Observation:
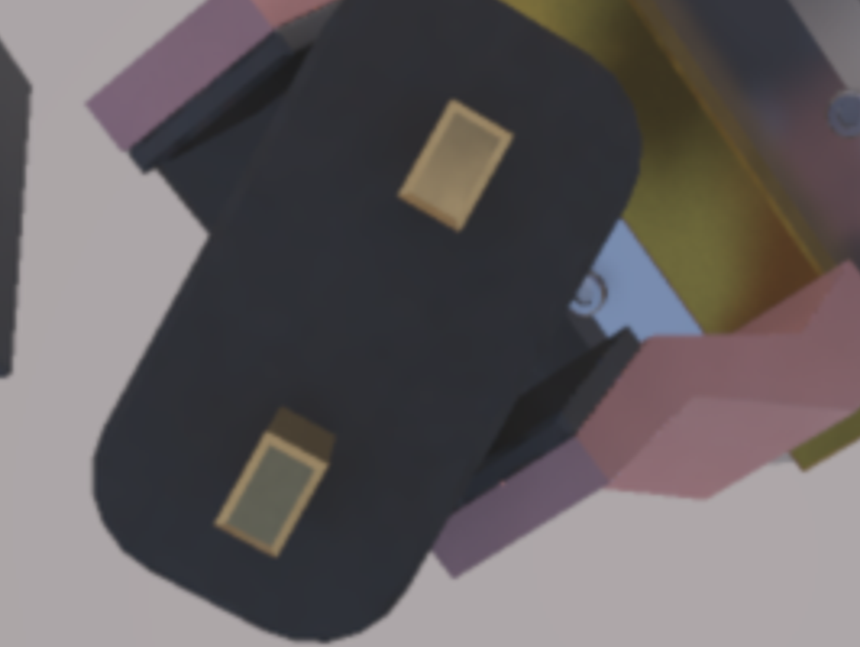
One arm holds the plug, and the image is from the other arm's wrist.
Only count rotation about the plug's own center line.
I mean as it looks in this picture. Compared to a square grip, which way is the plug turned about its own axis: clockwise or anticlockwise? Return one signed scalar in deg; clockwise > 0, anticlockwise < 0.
-24
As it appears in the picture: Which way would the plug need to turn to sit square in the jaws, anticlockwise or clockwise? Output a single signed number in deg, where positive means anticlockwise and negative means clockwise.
-24
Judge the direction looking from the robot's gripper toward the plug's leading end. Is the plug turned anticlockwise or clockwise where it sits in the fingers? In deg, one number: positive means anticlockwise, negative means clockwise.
-24
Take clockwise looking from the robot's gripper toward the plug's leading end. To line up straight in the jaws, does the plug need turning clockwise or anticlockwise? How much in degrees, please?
24° anticlockwise
